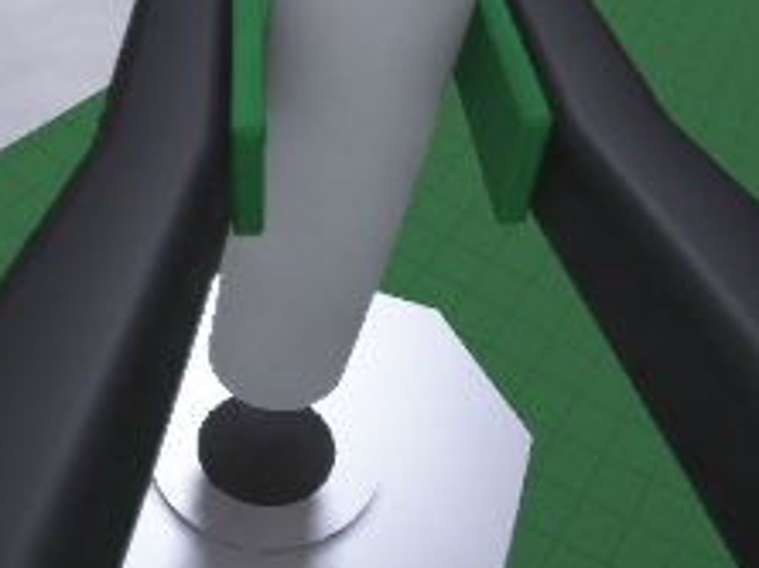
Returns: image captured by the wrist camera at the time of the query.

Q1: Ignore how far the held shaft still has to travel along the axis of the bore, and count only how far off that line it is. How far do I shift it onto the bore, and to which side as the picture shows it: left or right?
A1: 2 mm to the right
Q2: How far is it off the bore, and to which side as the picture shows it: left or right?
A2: 2 mm to the left
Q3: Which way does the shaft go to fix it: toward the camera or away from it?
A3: Toward the camera, 4 mm.
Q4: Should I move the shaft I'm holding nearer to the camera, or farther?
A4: I should move it nearer.
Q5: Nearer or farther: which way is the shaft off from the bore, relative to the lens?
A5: Farther
